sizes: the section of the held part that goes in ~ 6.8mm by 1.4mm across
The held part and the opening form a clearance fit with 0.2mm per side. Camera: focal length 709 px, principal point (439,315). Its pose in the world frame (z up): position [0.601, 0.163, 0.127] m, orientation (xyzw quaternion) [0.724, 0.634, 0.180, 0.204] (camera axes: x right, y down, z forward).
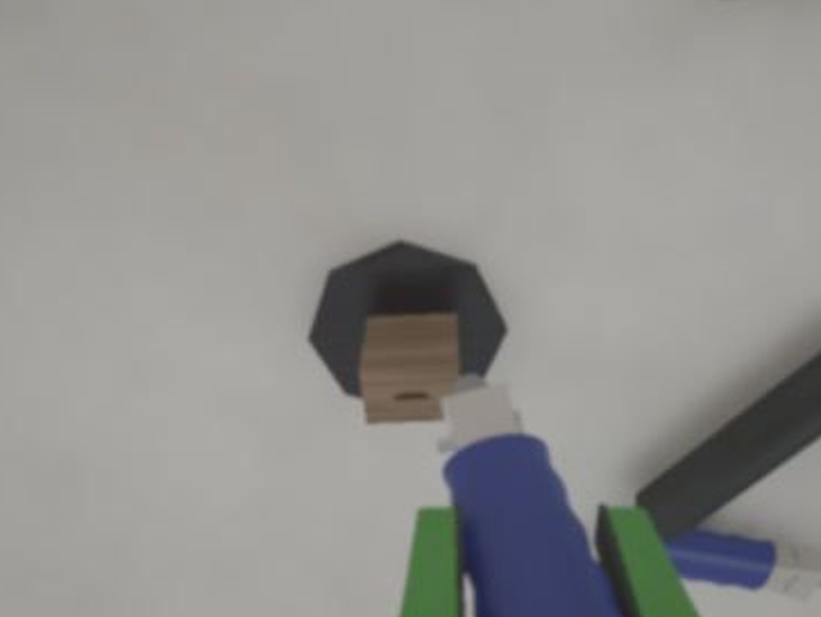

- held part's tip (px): (466,377)
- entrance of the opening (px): (411,396)
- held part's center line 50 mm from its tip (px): (538,590)
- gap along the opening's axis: 1 mm
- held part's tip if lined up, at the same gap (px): (411,400)
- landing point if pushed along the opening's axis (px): (466,373)
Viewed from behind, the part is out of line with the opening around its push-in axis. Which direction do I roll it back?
Clockwise
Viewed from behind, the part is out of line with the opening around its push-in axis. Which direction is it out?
Counterclockwise
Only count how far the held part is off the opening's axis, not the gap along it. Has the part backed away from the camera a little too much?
No
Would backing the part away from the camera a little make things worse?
No
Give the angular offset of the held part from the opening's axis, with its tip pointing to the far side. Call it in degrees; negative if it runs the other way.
6
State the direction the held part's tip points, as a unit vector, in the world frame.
[0.09, -0.14, -0.99]
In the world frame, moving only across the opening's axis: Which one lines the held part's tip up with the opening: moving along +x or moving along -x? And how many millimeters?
+x, 4 mm
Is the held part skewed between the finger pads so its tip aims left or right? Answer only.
left
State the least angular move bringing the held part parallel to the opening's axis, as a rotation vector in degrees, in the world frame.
[8, 5, 0]
